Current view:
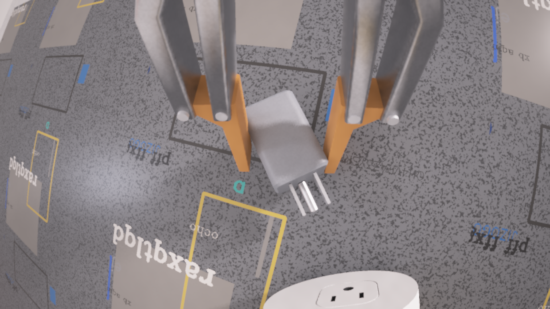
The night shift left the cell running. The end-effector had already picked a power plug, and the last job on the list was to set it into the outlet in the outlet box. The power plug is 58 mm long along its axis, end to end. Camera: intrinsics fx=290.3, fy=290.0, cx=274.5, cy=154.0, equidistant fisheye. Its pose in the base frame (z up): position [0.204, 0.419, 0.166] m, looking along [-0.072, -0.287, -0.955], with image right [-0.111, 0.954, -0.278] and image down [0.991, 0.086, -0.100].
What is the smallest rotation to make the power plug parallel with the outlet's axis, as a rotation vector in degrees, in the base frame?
[-1, 2, -16]

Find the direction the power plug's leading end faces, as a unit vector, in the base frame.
[0.84, 0.54, 0.03]

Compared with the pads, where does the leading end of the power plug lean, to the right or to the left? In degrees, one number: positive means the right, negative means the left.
26

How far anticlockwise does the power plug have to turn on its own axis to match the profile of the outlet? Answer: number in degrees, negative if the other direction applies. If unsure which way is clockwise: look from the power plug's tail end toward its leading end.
-14

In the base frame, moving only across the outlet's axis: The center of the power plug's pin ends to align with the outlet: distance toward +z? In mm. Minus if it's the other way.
9.4

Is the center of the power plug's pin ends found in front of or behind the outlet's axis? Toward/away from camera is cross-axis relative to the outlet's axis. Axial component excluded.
behind

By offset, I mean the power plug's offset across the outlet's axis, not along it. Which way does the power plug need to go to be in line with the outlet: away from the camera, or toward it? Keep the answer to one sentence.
It needs to go toward the camera.

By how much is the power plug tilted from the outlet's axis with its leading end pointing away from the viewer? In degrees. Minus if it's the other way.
-4

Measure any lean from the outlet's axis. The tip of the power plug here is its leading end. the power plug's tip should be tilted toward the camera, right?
no

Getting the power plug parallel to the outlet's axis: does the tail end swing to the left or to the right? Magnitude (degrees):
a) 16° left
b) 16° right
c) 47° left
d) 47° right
b

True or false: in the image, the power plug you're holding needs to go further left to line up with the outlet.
False

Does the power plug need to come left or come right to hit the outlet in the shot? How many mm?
Right, 9.4 mm

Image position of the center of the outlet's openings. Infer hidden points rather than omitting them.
(347, 293)

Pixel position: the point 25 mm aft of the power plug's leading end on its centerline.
(294, 165)

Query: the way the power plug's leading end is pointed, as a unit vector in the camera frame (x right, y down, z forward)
[0.41, 0.88, -0.24]

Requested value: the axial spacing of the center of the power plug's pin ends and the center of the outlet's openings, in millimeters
40.5

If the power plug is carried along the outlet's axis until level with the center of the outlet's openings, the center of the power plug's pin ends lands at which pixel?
(327, 288)

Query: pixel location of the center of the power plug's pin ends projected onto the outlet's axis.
(336, 208)

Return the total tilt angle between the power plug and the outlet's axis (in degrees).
17
